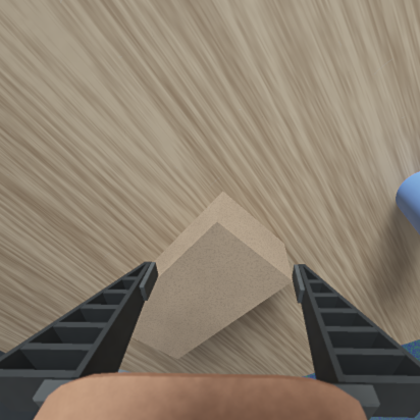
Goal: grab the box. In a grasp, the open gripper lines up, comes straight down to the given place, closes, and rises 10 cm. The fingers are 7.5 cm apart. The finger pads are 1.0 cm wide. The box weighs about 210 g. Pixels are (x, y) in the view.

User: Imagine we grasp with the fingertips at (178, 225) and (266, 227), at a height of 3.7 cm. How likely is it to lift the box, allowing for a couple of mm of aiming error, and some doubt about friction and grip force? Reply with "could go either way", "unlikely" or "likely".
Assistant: unlikely
